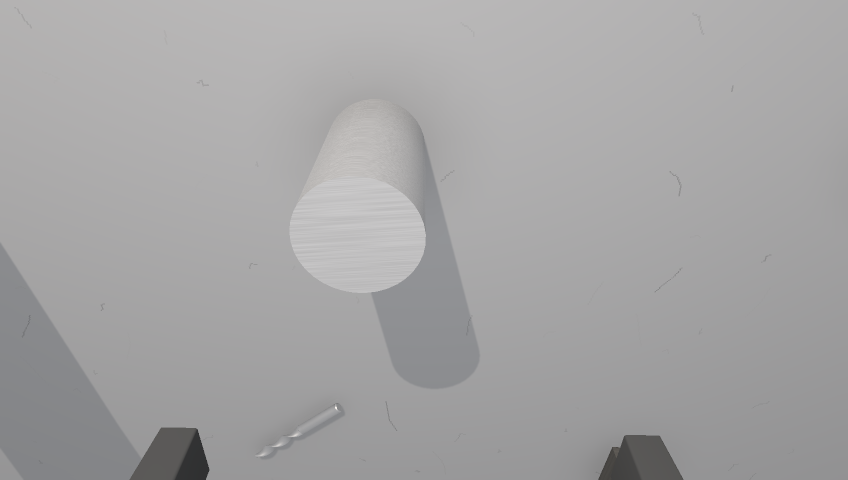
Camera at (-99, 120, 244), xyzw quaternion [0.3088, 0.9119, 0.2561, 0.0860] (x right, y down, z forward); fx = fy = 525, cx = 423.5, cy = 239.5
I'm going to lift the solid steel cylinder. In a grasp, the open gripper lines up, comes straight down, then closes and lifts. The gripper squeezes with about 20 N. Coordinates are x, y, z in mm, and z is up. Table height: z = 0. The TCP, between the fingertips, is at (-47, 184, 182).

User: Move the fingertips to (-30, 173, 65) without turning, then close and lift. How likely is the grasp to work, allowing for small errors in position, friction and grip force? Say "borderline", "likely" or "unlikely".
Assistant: borderline
